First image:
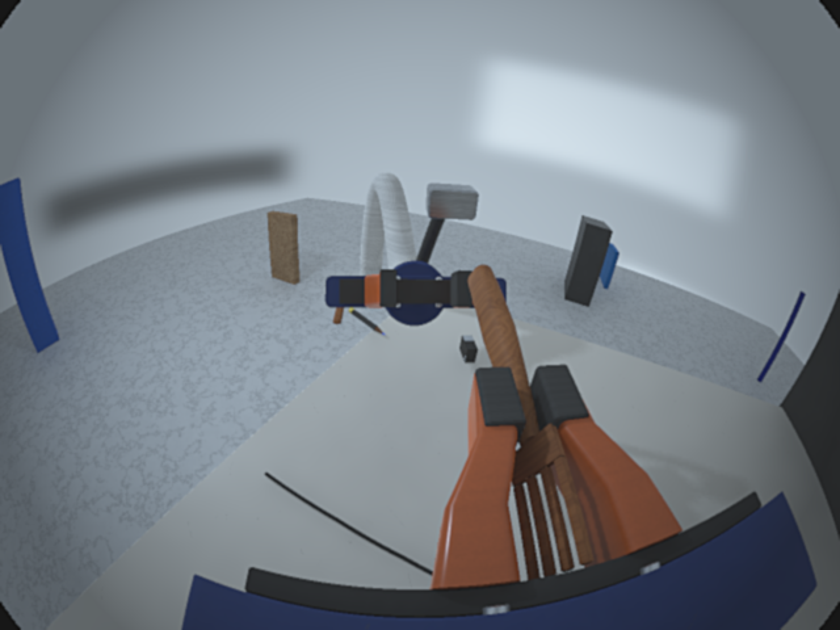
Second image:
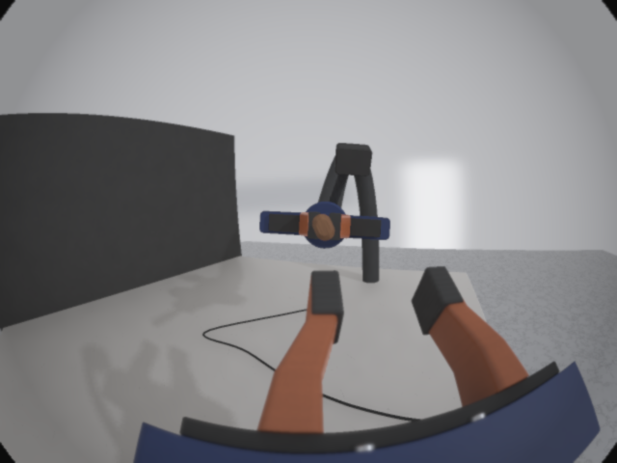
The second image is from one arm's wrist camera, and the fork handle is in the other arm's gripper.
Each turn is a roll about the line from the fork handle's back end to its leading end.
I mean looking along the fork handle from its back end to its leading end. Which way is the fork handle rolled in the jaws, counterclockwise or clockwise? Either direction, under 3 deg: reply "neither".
clockwise
